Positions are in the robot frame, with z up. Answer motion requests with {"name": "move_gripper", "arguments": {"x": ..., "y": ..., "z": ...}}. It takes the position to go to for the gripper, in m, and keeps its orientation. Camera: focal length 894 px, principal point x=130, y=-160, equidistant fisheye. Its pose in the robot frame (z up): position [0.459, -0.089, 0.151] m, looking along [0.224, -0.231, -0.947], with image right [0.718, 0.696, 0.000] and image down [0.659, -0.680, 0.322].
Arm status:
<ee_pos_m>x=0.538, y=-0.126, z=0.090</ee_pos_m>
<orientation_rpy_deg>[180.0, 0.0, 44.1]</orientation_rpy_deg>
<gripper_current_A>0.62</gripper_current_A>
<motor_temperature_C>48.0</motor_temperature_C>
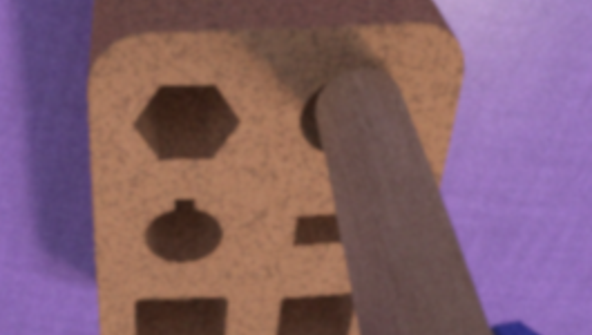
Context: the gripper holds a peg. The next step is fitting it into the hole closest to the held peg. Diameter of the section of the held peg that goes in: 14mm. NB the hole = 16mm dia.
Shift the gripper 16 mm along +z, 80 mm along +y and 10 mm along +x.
{"name": "move_gripper", "arguments": {"x": 0.548, "y": -0.046, "z": 0.106}}
